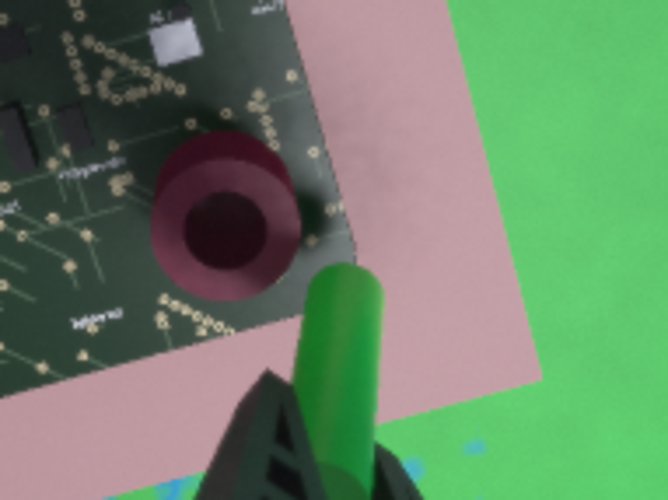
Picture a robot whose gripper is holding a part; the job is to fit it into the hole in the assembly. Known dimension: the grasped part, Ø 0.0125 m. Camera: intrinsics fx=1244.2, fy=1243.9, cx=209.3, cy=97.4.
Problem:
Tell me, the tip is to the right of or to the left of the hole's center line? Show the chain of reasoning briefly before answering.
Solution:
Tip at (345,297), hole at (225,231)
Gap along the axis ≈ 3.0 mm
Pushed straight in, it lands at (343,289)
Its miss has a component of 107.2 px to the right
Scale that way ≈ 6.19 px/mm
Offset = 107.2 / 6.19 = 17.3 mm
So: right
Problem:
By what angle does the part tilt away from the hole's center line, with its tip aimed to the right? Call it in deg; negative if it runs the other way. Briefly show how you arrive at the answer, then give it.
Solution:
Tip at (345,297)
30 mm back along its center line: (331,404)
If it were straight, that would be at (369,385)
The difference has a component of 39.8 px to the left
At about 7.28 px/mm, that's 39.8 / 7.28 = 5.5 mm
Its rear end leans asin(5.5 / 30) = 11° that way, so its tip points to the right
So: 11
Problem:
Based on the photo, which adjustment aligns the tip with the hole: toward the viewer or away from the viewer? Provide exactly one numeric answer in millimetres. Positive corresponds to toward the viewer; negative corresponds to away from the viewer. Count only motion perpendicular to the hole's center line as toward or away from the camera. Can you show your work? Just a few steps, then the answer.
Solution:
Tip at (345,297), hole at (225,231)
Gap along the axis ≈ 3.0 mm
Pushed straight in, it lands at (343,289)
Its miss has a component of 76.4 px away from the viewer
Scale that way ≈ 5.78 px/mm
Offset = 76.4 / 5.78 = 13.2 mm
So: 13.2
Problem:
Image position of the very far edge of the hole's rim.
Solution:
(232,270)
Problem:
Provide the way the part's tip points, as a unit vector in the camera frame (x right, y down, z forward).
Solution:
[0.16, -0.35, 0.92]
